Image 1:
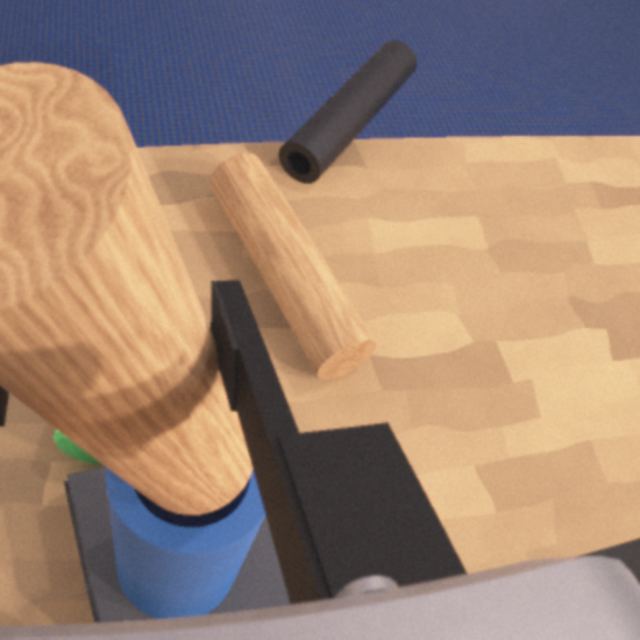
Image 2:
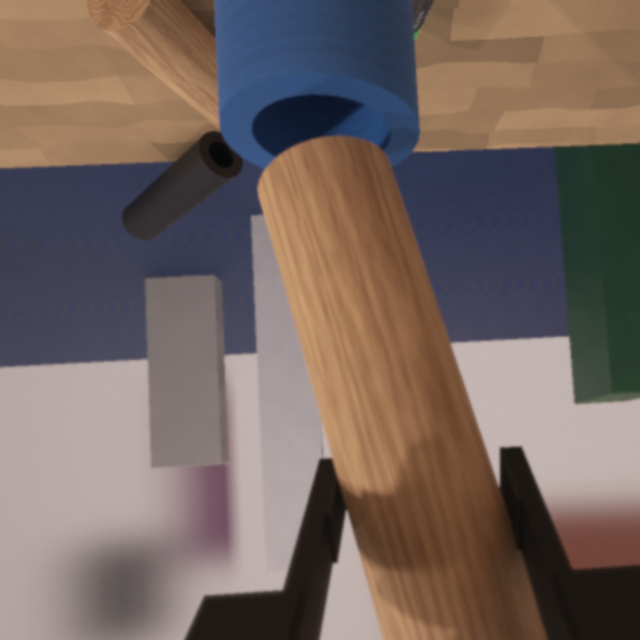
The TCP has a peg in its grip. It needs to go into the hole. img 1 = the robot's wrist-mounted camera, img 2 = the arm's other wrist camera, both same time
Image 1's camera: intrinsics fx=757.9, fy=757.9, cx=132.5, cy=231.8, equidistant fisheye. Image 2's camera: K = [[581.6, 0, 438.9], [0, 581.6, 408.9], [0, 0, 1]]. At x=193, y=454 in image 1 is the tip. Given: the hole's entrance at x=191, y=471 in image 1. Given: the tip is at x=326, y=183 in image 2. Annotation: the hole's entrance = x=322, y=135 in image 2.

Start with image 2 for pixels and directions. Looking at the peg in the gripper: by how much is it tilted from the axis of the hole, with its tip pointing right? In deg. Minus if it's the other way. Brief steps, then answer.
Tip at x=326, y=183
50 mm back along its center line: x=389, y=388
If it were straight, that would be at x=337, y=404
The difference has a component of 50.8 px right
At about 4.69 px/mm, that's 50.8 / 4.69 = 10.8 mm
Its back end leans asin(10.8 / 50) = 12° that way, so its tip points left
Answer: -12
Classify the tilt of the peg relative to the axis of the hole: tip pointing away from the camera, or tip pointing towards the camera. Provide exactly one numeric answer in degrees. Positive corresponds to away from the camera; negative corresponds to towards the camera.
11
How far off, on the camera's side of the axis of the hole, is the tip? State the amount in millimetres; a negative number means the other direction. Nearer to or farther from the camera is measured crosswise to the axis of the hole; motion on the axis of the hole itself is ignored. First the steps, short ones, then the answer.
Image 2: tip at x=326, y=183, hole at x=322, y=135
Image 1: tip at x=193, y=454, hole at x=191, y=471
Let g be the gap along the axis, d the offset away from image 2's camera, and s the offset to the right in image 2
s ≈ 0.2 mm
In image 2 it looks 9.9 mm out along the axis: 0.87 g + 0.49 d = 9.9
In image 1 it looks 4.3 mm out along the axis: 0.37 g + 0.92 d - 0.1 s = 4.3
Solving: g = 11.3 mm, d = 0.2 mm
Answer: -0.2
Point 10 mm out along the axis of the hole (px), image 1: x=193, y=456
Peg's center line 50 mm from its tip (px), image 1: x=148, y=395
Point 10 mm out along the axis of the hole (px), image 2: x=325, y=178
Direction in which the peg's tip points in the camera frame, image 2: [-0.30, -0.93, 0.20]
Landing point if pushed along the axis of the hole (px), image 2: x=323, y=135
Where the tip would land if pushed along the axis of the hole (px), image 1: x=190, y=470
